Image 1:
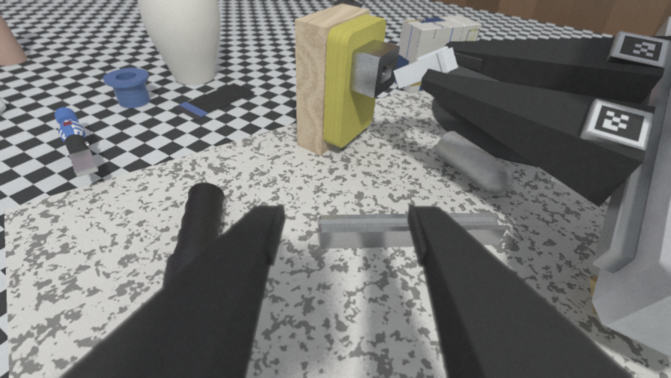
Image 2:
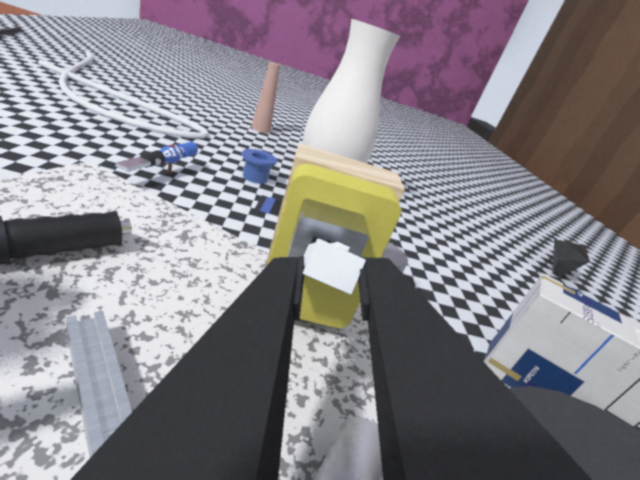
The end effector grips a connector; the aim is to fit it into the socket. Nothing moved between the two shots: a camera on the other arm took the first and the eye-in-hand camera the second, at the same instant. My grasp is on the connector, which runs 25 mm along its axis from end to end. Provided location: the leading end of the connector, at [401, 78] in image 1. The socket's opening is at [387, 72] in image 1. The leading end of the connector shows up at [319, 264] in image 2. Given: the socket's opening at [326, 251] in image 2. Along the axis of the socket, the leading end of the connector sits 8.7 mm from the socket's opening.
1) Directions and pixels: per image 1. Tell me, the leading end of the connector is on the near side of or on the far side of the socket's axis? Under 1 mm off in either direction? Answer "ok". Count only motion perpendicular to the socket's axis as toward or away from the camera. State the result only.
near side

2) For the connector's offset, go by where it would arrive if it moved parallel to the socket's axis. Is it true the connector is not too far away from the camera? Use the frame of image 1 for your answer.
Yes

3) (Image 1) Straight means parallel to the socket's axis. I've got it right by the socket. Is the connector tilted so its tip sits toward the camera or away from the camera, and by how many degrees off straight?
Tip away from the camera, 15°

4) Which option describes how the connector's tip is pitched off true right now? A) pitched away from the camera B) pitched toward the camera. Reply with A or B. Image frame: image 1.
A

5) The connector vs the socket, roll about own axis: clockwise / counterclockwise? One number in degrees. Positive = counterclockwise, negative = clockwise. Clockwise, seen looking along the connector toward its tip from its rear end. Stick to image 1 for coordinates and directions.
-9

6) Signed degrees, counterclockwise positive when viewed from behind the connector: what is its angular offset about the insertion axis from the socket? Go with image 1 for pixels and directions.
-9

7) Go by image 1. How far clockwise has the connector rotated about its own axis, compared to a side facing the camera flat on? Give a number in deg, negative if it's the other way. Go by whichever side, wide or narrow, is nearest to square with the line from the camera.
1

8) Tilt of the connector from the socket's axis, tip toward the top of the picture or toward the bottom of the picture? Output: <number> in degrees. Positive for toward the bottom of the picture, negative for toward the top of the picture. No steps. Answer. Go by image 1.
32

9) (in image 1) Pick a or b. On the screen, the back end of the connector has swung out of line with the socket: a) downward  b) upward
b

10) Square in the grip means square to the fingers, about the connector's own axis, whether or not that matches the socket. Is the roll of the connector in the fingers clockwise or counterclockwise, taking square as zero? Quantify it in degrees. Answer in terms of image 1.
23 degrees clockwise
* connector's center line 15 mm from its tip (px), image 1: [429, 67]
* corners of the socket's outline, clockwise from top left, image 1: [383, 66], [393, 60], [390, 77], [380, 84]
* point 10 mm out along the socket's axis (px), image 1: [405, 77]
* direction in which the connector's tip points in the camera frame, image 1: [-0.73, 0.11, 0.68]
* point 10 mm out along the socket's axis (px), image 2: [325, 269]
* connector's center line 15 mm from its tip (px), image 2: [327, 265]
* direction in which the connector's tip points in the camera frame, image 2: [-0.15, 0.05, 0.99]
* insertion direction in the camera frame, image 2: [0.03, -0.50, 0.86]
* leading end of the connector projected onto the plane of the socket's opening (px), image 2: [320, 249]
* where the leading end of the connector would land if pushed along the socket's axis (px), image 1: [385, 73]

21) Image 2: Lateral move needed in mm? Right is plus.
1.9 mm

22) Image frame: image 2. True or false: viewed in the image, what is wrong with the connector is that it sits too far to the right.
False
